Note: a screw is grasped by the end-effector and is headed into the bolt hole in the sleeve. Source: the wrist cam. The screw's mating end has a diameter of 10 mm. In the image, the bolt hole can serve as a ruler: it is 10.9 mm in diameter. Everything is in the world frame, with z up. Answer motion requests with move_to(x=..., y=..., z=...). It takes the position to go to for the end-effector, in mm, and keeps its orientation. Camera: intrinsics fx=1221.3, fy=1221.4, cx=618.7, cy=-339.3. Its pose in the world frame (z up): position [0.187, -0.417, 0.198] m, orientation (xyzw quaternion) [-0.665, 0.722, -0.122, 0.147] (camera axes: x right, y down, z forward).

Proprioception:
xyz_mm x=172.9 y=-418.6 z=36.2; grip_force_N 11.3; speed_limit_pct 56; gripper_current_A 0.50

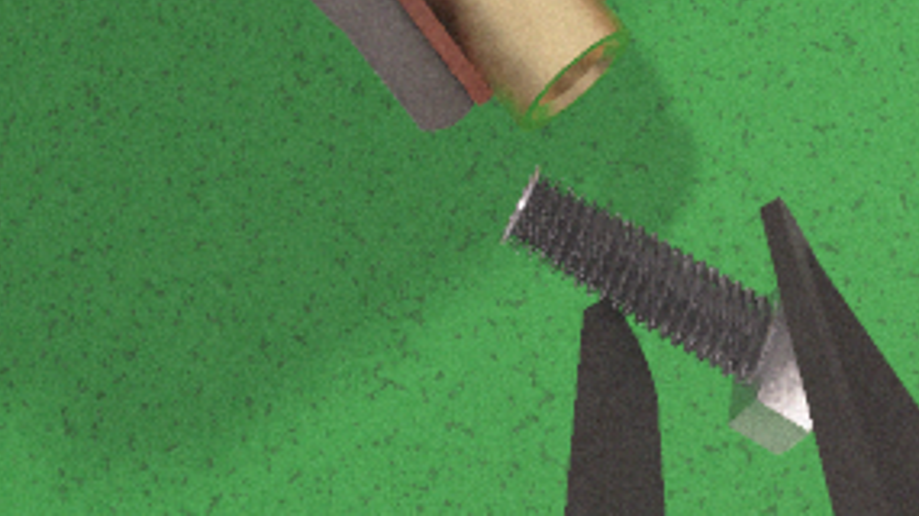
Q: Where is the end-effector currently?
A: x=172.9 y=-418.6 z=36.2
